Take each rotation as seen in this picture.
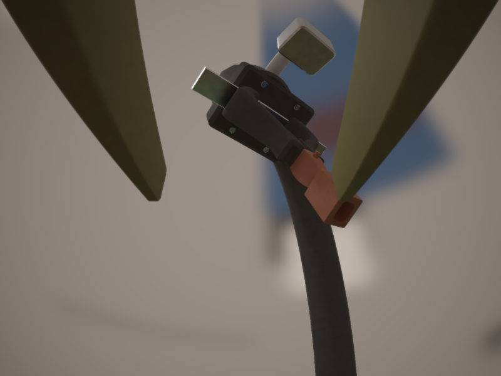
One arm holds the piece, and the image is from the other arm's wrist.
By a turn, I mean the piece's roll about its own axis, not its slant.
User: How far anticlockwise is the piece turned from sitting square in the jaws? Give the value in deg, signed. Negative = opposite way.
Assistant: 9.1
